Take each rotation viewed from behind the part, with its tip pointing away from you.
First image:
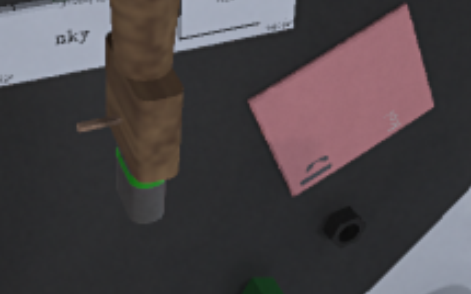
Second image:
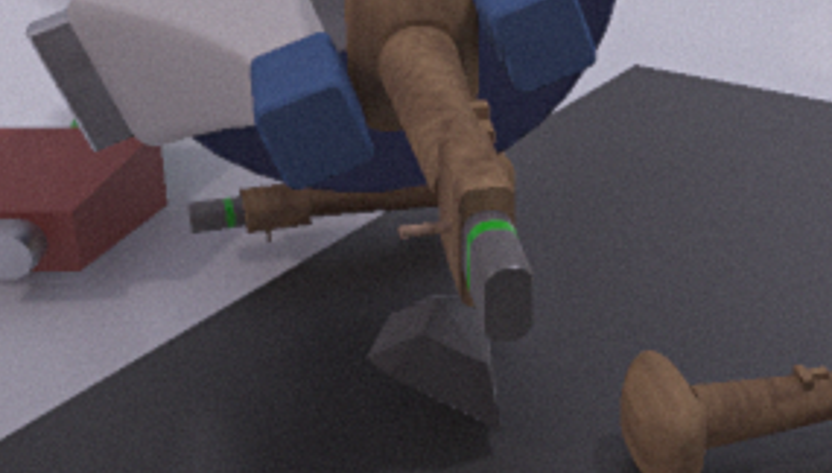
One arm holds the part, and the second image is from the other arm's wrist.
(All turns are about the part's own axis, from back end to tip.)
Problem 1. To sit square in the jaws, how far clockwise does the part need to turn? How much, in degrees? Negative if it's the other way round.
20
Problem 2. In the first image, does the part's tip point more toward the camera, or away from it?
away
